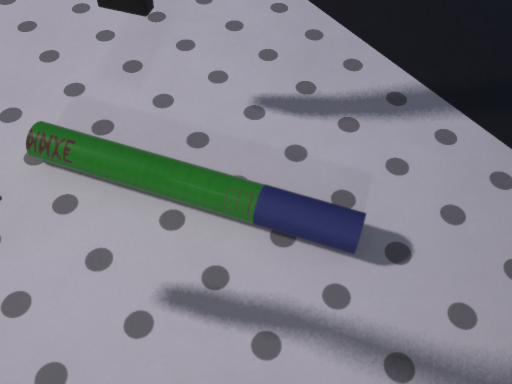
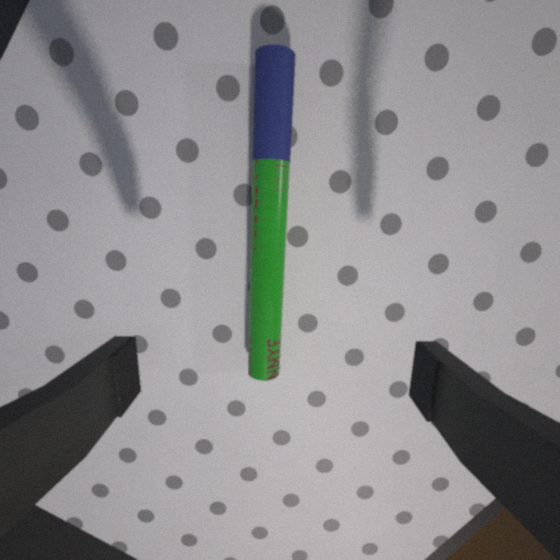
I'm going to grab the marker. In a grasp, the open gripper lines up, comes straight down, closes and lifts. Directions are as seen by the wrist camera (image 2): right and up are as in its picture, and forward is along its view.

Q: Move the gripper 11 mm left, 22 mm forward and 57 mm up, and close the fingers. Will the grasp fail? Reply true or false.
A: true

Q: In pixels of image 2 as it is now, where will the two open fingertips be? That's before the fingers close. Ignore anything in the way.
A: [136, 215] and [362, 219]

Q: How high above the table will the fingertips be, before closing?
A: 14 mm
